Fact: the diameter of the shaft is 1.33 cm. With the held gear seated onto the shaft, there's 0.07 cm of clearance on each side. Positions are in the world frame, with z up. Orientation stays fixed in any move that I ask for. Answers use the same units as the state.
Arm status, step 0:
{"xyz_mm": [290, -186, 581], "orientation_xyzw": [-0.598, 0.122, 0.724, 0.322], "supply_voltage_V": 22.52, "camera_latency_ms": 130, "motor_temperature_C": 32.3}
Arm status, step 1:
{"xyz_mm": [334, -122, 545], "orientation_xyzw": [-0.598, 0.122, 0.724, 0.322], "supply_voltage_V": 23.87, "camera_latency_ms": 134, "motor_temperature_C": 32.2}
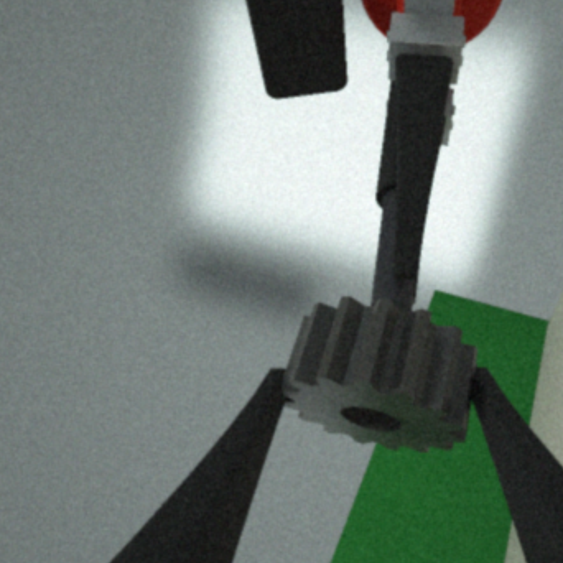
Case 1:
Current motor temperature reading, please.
32.2 C
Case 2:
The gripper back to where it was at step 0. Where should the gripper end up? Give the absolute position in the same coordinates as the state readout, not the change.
[290, -186, 581]
